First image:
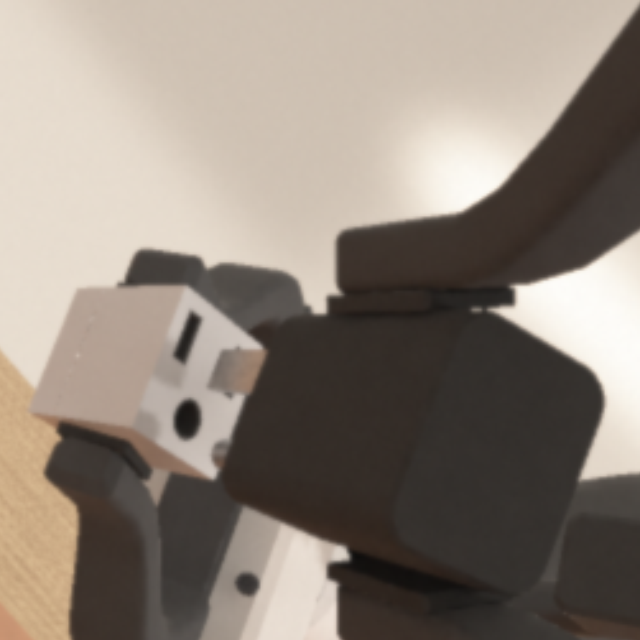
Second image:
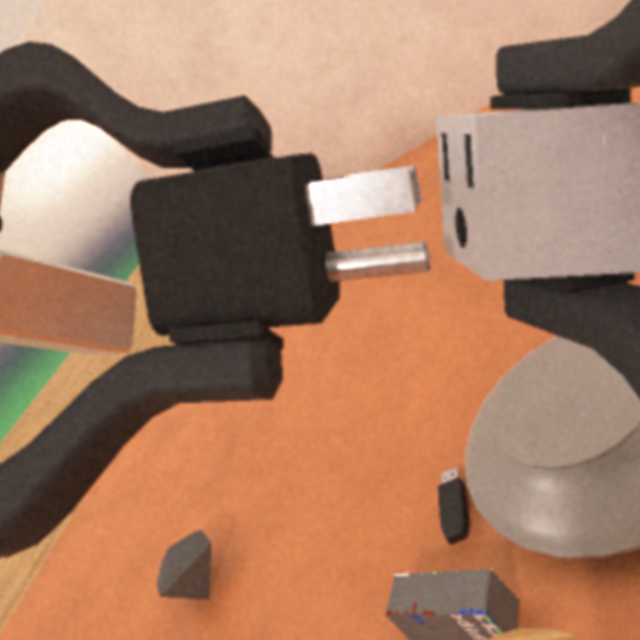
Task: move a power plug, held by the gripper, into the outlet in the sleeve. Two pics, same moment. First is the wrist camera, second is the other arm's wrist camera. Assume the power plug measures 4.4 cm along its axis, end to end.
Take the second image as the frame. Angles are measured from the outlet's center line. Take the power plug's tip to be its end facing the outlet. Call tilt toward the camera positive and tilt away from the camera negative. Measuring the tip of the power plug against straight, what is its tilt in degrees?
+16°
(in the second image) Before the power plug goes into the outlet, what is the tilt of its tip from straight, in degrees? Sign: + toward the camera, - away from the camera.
+16°
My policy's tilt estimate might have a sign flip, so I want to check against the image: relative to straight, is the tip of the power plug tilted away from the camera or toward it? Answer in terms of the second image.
The tip is tilted toward the camera.
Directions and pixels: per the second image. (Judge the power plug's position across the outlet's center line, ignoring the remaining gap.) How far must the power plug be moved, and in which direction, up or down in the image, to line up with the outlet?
4 mm up
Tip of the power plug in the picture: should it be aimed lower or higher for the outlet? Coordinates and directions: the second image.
lower
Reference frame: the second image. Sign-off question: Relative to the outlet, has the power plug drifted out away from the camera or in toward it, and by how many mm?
In toward the camera, 2 mm
